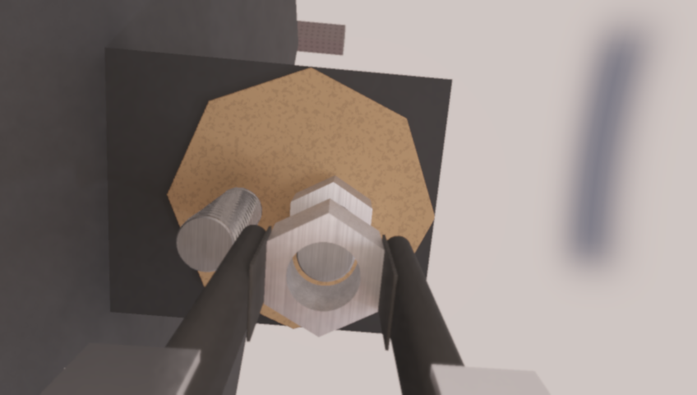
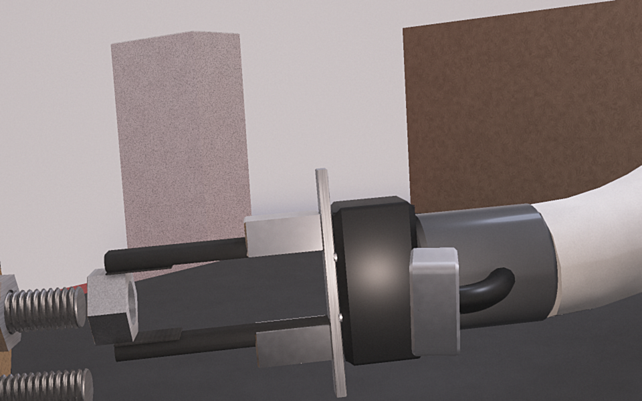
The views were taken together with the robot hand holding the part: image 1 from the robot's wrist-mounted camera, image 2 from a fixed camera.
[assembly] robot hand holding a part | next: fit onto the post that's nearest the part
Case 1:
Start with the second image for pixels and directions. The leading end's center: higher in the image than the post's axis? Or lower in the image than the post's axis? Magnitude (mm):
0 mm

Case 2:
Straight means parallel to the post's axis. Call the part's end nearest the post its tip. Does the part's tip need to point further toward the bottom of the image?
No

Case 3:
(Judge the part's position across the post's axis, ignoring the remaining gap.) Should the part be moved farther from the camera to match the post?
Yes

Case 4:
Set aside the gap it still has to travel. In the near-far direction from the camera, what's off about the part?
It's too near the camera.
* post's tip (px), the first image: [325, 254]
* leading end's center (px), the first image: [325, 255]
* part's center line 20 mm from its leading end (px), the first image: [323, 276]
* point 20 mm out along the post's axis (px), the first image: [322, 273]
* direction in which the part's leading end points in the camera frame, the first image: [-0.03, -0.23, 0.97]
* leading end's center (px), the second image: [94, 306]
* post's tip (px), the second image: [81, 307]
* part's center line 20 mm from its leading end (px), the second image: [131, 303]
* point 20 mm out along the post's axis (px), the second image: [117, 304]
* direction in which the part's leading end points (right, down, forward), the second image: [-0.99, 0.09, -0.08]
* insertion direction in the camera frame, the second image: [-1.00, 0.06, -0.06]
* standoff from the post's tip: 8 mm
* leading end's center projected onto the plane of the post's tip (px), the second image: [80, 307]
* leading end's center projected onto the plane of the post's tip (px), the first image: [326, 248]

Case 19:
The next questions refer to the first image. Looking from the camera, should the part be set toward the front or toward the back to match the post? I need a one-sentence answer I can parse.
It should be set toward the back.

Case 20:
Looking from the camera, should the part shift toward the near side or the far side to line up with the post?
Far side
